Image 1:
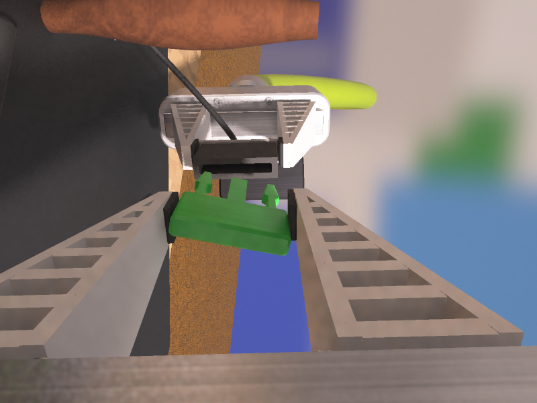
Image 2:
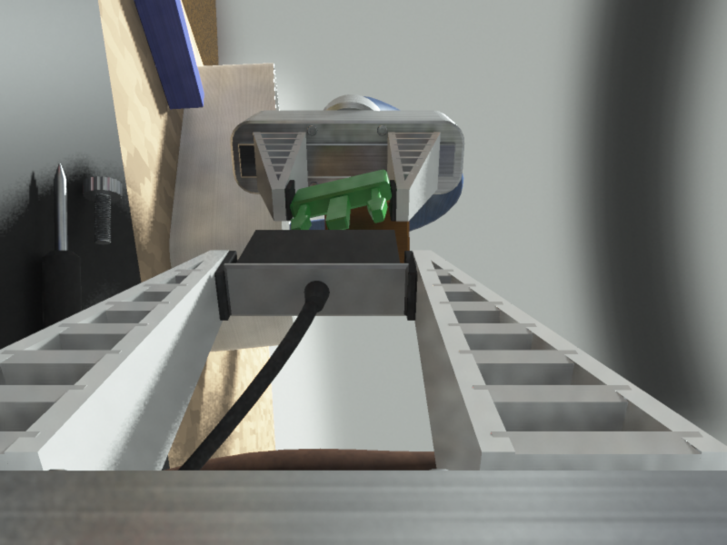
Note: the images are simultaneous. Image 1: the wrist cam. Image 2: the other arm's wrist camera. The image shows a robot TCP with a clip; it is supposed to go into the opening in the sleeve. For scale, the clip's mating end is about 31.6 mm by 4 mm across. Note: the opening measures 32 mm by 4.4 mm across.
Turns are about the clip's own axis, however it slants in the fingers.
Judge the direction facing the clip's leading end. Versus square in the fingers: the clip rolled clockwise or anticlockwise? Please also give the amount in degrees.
anticlockwise, 13 deg
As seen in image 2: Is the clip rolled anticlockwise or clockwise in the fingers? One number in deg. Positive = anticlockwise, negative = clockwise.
+13
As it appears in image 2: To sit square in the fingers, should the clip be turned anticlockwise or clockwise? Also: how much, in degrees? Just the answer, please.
clockwise, 13 deg
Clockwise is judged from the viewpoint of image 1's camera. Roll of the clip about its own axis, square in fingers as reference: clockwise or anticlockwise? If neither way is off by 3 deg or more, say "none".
clockwise
